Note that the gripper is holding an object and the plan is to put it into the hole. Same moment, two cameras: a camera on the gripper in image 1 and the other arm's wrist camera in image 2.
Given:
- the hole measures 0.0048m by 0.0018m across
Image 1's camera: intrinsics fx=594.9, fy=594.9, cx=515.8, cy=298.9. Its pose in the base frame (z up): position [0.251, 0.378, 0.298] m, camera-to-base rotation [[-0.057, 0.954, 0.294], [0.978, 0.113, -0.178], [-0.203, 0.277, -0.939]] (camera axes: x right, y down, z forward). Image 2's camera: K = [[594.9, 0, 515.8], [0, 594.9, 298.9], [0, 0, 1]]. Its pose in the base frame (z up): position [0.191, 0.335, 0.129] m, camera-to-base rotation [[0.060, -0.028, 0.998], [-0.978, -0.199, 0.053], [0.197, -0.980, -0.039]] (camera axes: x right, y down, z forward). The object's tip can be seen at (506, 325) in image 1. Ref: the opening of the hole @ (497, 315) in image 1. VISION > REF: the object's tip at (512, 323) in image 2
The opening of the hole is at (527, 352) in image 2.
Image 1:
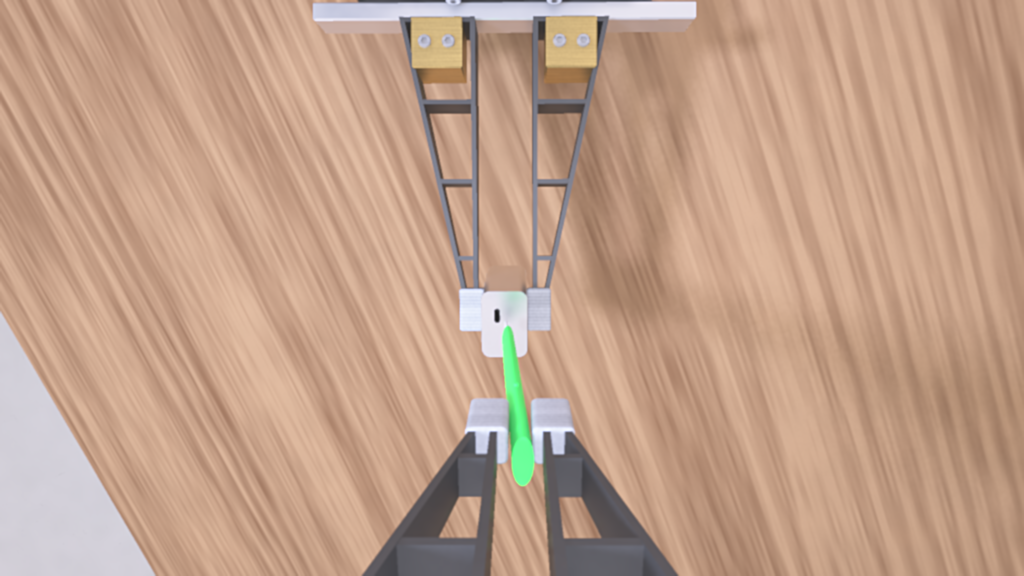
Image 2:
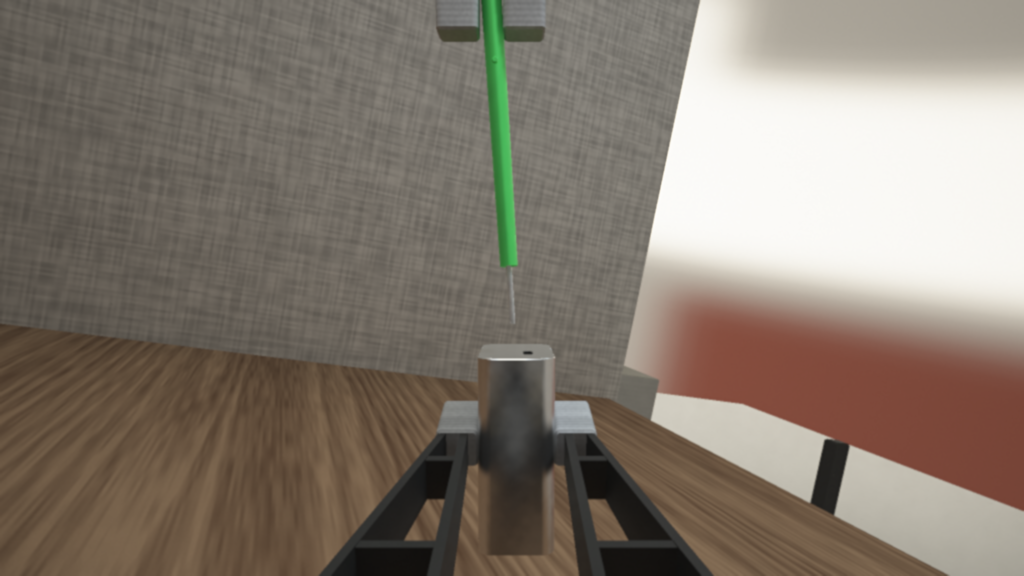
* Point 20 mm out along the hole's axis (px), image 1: (494, 335)
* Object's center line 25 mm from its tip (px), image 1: (510, 356)
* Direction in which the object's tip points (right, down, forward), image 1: [-0.06, -0.32, 0.95]
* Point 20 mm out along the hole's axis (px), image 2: (527, 257)
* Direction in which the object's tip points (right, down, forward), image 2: [0.07, 1.00, 0.00]
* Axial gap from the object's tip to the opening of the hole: 6.0 mm
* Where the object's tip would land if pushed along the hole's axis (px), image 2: (512, 351)
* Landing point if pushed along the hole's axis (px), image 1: (506, 319)
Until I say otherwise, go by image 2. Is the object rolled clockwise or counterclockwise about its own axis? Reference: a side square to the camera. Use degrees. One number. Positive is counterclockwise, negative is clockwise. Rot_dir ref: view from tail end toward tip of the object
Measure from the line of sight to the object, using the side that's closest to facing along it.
-1
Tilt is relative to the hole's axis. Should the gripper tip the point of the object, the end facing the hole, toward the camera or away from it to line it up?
Away from it
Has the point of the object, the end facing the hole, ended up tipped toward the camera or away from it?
Toward the camera
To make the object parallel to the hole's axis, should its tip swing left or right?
Left
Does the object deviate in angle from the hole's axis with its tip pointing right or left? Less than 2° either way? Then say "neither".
Right
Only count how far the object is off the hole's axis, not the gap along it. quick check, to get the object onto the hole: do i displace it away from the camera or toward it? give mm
toward the camera, 1.4 mm
